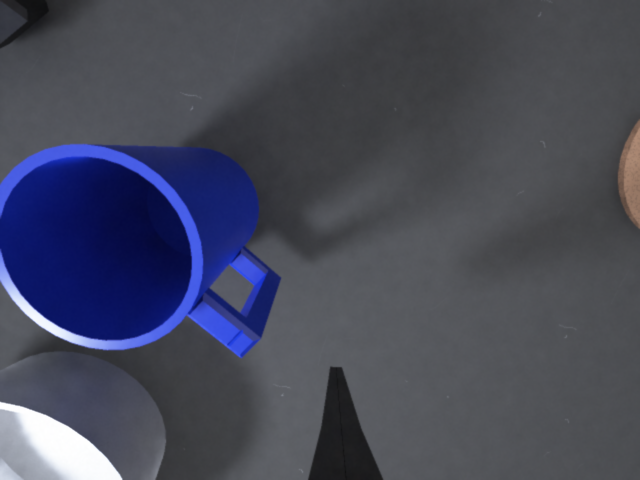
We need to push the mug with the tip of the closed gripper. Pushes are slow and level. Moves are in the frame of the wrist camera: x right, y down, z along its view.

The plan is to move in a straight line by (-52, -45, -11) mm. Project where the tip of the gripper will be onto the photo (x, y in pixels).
(220, 286)

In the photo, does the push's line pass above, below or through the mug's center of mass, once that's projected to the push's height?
Through it

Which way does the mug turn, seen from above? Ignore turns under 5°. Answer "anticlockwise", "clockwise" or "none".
none

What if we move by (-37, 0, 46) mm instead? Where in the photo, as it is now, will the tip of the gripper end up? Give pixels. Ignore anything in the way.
(270, 348)

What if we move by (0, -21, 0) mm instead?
(335, 334)

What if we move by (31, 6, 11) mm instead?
(394, 381)

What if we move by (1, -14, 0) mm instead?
(338, 349)

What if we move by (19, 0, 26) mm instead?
(367, 359)
